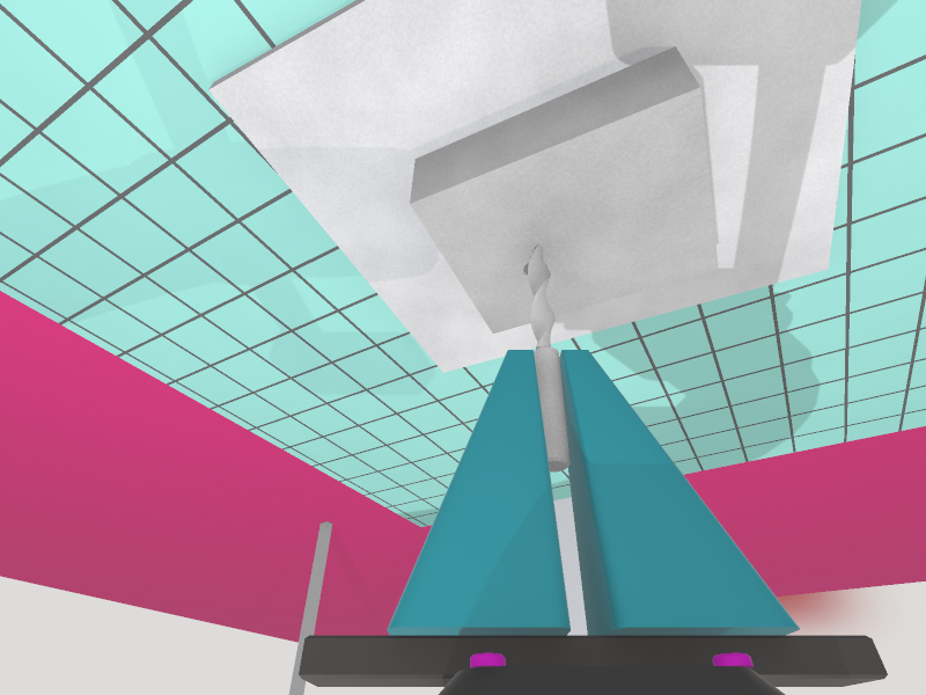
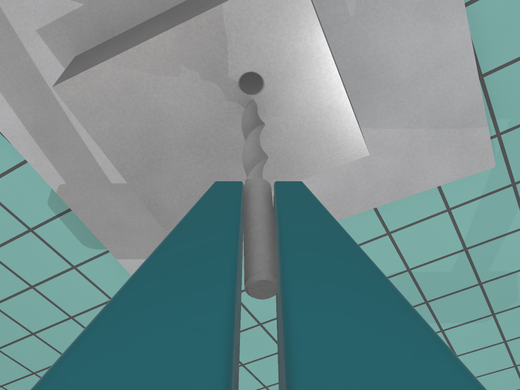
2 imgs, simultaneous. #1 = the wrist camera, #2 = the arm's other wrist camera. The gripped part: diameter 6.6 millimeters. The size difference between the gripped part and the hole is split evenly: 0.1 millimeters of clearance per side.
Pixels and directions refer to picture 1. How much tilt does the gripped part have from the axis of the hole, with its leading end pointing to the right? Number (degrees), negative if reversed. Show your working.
Leading end at [537, 253]
50 mm back along its center line: [548, 393]
If it were straight, that would be at [554, 392]
The difference has a component of 6.0 px to the left
At about 4.27 px/mm, that's 6.0 / 4.27 = 1.4 mm
Its tail end leans asin(1.4 / 50) = 2° that way, so its leading end points to the right
Answer: 2
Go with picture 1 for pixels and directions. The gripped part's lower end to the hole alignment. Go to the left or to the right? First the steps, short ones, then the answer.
Leading end at [537, 253], hole at [535, 269]
Gap along the axis ≈ 1.1 mm
Pushed straight in, it lands at [537, 250]
Its miss has a component of 4.0 px to the right
Scale that way ≈ 3.31 px/mm
Offset = 4.0 / 3.31 = 1.2 mm
Answer: left
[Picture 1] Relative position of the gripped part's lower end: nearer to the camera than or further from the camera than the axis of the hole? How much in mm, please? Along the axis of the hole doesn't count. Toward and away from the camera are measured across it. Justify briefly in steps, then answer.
Picture 1: leading end at [537, 253], hole at [535, 269]
Picture 2: leading end at [252, 110], hole at [251, 84]
Let g be the gap along the axis, d the offset away from picture 1's camera, and s the offset to the right in picture 1
s ≈ 1.2 mm
In picture 1 it looks -4.8 mm out along the axis: 0.68 g + 0.73 d = -4.8
In picture 2 it looks 7.5 mm out along the axis: 0.42 g - 0.89 d + 0.2 s = 7.5
Solving: g = 1.1 mm, d = -7.6 mm
Answer: nearer, 7.6 mm
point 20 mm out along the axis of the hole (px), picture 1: [541, 317]
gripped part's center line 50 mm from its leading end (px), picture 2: [258, 221]
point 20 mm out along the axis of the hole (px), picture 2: [250, 118]
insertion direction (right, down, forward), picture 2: [-0.01, -0.62, 0.79]
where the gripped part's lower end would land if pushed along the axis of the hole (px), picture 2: [252, 108]
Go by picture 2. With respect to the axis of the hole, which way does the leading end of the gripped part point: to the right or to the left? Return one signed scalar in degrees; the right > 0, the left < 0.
-2
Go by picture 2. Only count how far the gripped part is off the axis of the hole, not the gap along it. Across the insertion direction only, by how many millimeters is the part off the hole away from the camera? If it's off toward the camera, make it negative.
+7.7 mm
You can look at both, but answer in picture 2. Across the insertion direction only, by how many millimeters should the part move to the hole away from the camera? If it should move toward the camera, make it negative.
-7.7 mm
